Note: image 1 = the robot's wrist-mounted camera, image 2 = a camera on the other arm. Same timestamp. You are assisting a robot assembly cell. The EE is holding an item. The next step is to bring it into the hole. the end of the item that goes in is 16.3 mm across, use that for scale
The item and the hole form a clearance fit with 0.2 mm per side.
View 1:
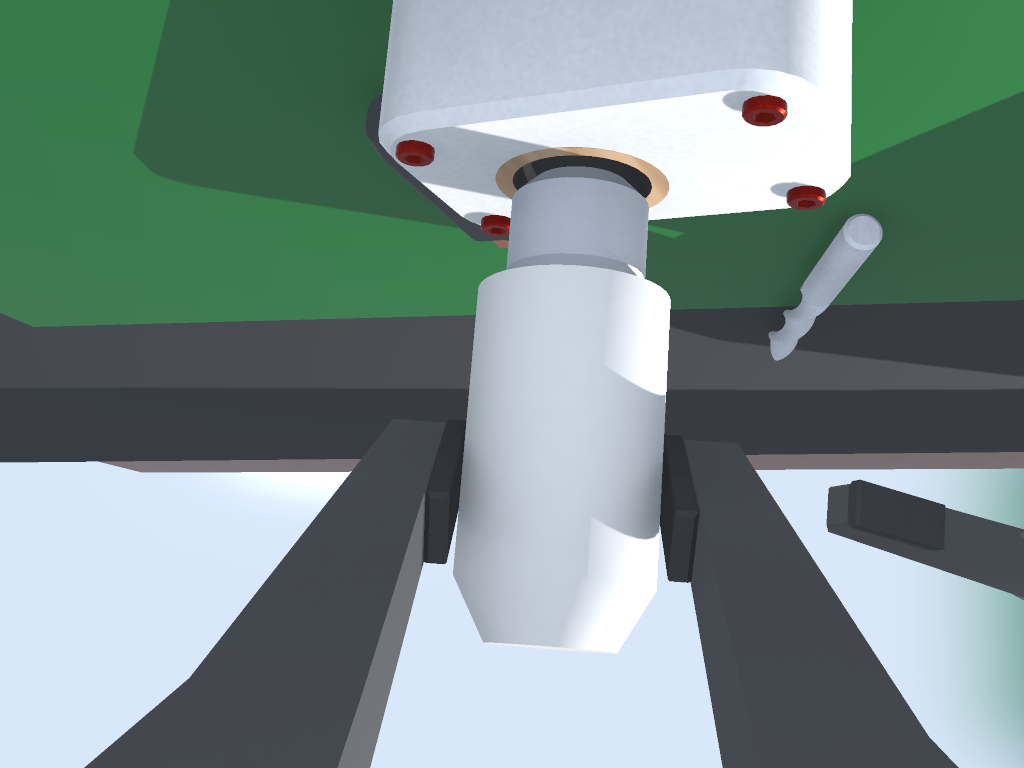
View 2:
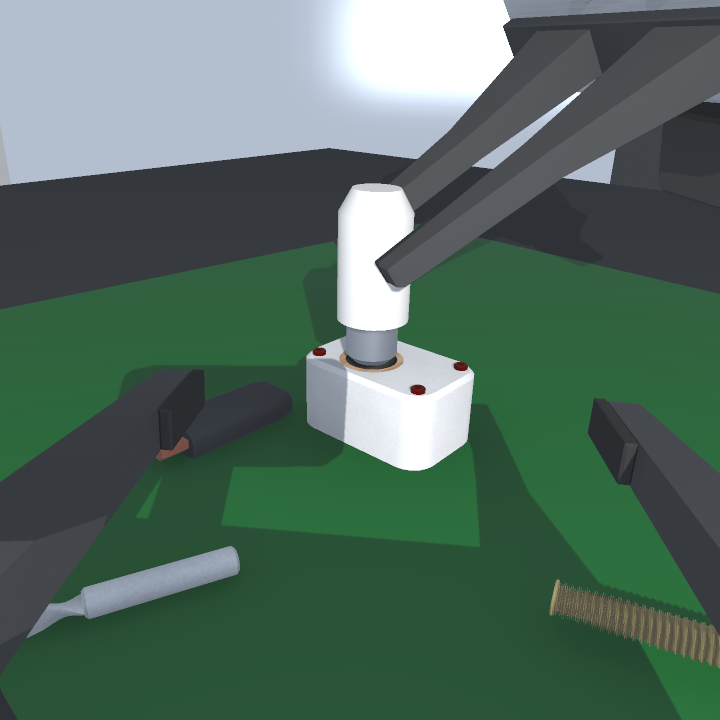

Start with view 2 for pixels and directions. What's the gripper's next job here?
It's lined up and straight, so slide it straight in.
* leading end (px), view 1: [581, 186]
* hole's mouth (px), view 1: [582, 184]
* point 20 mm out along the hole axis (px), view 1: [571, 345]
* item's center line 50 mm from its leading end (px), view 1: [552, 609]
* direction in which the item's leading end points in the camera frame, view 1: [0.08, -0.97, 0.24]
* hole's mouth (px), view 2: [371, 358]
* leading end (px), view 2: [371, 358]
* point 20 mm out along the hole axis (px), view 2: [373, 300]
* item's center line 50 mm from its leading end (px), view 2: [376, 202]
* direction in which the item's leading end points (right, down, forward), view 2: [-0.03, 0.92, 0.40]
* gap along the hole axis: 0.2 mm
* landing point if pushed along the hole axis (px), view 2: [371, 358]
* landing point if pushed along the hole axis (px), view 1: [581, 185]
